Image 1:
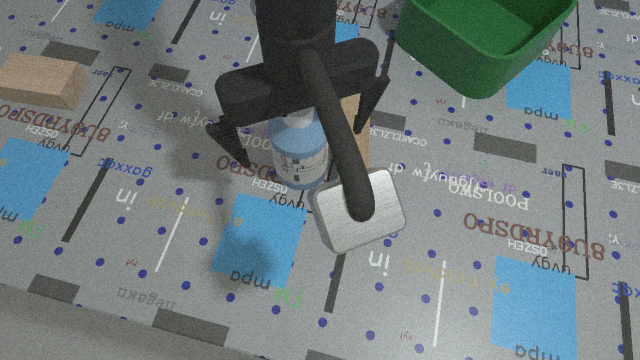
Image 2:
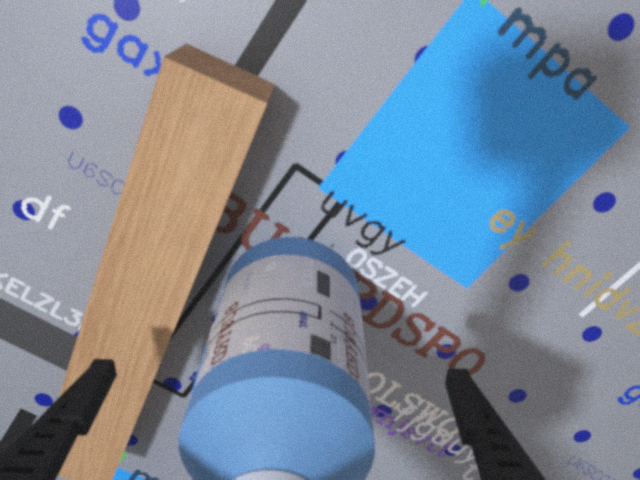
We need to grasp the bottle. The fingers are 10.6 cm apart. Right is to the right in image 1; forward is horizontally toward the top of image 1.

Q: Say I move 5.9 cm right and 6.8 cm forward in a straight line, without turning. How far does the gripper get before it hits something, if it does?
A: About 2.8 cm
